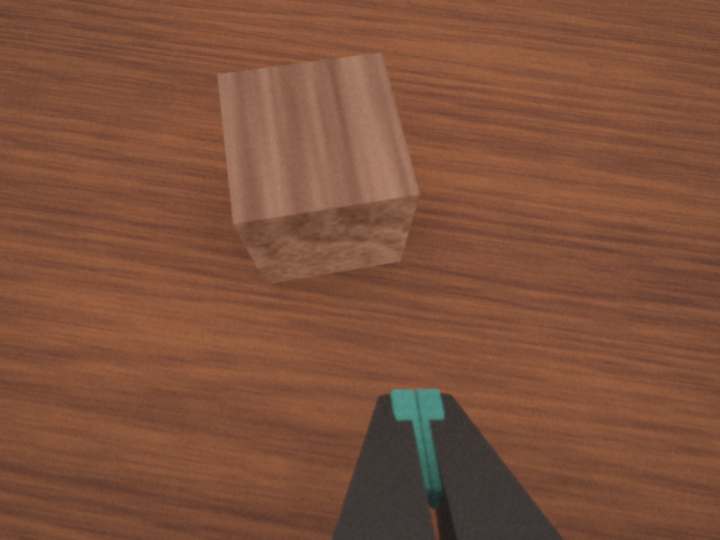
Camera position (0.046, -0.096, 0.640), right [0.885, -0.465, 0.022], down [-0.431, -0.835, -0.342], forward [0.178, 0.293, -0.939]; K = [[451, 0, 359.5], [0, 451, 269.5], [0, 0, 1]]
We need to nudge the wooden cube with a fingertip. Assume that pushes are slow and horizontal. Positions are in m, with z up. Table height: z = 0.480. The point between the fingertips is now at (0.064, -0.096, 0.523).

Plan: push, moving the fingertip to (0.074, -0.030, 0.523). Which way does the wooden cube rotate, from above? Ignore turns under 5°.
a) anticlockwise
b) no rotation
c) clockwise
b

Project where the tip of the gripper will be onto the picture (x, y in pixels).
(332, 180)

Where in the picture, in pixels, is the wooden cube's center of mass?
(319, 178)

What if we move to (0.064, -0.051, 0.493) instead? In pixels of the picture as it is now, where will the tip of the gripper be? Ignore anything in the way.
(337, 285)

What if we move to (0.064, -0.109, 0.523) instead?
(442, 450)
